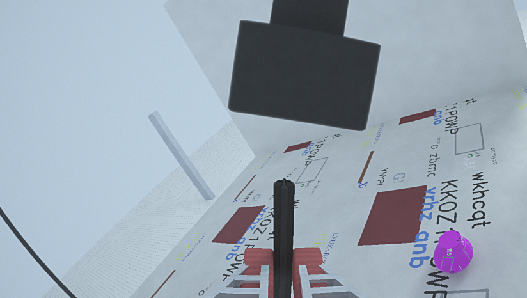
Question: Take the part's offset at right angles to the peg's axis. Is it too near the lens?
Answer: Yes
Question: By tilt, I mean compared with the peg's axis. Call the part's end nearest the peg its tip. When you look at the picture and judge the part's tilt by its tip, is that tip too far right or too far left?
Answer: The tip is too far left.
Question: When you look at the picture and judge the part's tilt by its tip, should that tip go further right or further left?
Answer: The tip should go further right.
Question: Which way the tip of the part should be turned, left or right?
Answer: It should be turned to the right.
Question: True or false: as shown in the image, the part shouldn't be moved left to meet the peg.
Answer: False
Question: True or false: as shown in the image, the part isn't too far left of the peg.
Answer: True
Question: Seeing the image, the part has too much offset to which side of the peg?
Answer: The right
